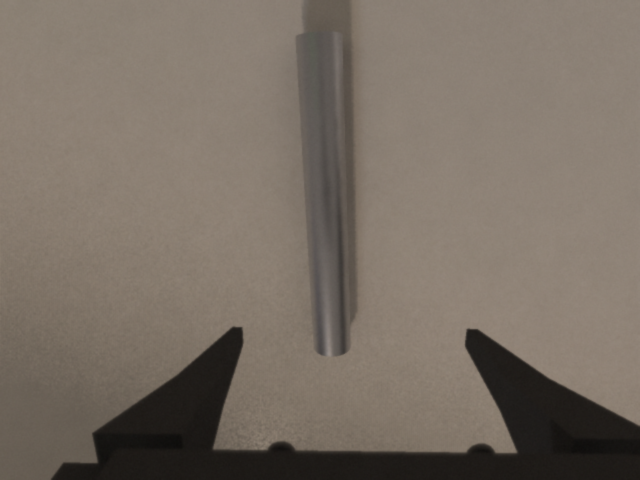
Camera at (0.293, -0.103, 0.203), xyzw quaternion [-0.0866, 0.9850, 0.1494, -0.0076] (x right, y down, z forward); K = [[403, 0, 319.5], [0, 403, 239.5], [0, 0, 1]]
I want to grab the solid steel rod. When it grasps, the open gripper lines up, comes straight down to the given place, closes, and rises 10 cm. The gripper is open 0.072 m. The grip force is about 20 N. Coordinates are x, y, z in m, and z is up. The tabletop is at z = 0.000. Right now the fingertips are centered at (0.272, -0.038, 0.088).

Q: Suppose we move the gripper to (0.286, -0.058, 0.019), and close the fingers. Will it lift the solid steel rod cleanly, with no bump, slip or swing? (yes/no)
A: no

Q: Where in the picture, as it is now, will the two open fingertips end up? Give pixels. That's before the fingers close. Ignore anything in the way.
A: (245, 216) and (398, 217)
